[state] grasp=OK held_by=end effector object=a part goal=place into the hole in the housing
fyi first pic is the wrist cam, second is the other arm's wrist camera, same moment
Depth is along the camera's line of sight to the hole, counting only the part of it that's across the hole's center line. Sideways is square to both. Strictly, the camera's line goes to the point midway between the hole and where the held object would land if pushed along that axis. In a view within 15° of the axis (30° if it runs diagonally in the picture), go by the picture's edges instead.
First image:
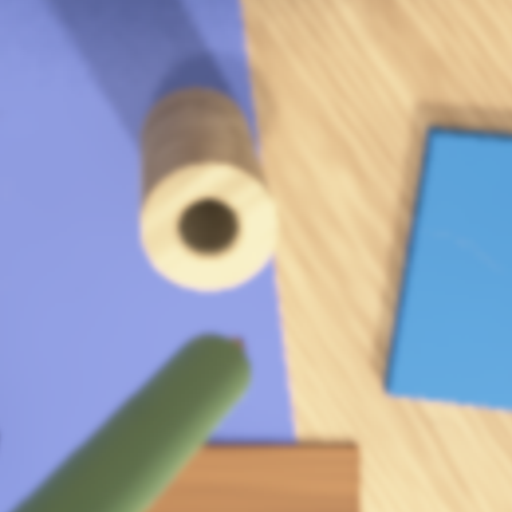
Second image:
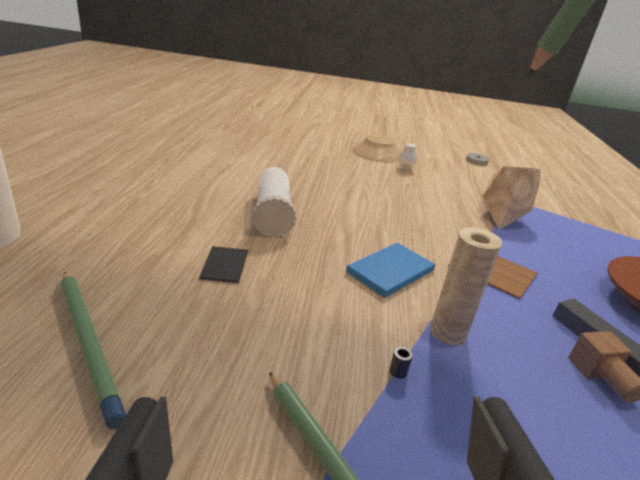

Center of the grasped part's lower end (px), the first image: x=241, y=340
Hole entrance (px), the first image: x=208, y=227
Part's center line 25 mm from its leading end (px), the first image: x=182, y=403
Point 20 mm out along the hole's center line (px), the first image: x=213, y=260
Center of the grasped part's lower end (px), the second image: x=529, y=74
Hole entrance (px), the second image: x=480, y=237
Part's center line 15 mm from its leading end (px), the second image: x=551, y=42
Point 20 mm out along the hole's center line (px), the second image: x=491, y=206
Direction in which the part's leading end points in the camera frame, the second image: [-0.32, 0.67, 0.67]
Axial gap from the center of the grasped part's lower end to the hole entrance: 89.6 mm
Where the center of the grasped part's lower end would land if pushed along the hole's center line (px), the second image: x=472, y=244
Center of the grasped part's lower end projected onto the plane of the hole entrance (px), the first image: x=209, y=169
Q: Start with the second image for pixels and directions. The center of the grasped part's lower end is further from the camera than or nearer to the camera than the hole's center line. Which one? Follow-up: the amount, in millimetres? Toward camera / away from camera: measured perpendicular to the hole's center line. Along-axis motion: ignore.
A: Nearer, 10.4 mm
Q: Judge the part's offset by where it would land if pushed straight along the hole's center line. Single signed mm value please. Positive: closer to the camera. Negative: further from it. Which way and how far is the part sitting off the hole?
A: 10.4
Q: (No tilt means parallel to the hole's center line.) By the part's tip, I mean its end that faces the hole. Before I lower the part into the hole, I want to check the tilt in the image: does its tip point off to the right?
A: No
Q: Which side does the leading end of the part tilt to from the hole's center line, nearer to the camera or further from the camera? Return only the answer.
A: Further
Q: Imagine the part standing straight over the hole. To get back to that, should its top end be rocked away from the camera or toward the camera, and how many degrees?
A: Away from the camera, 7 degrees.
